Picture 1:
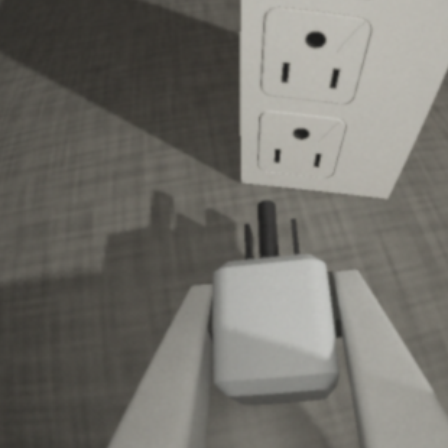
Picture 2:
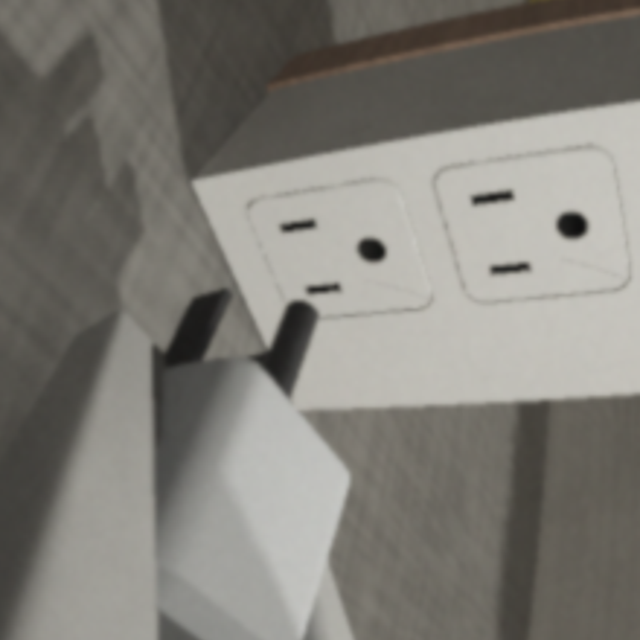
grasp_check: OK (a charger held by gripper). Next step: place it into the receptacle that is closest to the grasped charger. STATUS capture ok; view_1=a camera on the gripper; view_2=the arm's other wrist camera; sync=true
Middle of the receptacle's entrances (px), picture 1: (299, 147)
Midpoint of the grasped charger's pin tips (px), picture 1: (269, 216)
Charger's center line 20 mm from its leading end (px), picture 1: (273, 285)
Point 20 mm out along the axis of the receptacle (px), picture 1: (295, 200)
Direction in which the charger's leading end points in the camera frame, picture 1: [-0.08, -0.85, 0.52]
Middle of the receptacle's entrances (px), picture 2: (338, 254)
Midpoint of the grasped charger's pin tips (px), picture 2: (268, 318)
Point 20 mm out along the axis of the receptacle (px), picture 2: (300, 329)
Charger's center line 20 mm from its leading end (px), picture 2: (220, 435)
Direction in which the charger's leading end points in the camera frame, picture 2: [0.31, -0.70, 0.64]
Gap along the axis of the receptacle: 25.9 mm
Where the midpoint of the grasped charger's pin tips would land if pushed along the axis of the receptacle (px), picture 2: (323, 220)
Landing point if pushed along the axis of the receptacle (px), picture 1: (277, 145)
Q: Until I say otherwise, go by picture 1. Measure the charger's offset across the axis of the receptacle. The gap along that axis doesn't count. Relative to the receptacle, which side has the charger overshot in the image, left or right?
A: Left
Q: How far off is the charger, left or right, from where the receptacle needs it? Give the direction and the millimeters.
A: 6.6 mm left
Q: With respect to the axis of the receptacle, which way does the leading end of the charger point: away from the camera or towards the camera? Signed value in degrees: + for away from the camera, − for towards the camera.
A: 0
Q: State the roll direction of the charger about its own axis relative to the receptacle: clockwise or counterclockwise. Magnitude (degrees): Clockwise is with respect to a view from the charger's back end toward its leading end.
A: 9° counterclockwise
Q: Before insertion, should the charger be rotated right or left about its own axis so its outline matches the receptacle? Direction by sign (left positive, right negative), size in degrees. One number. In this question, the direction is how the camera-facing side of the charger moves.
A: -9
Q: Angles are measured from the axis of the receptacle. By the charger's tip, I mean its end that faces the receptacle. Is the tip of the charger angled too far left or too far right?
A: Too far left
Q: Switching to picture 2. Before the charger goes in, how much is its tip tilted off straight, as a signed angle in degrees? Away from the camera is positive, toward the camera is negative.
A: -6°
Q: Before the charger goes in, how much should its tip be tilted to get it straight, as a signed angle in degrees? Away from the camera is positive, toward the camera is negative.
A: +6°
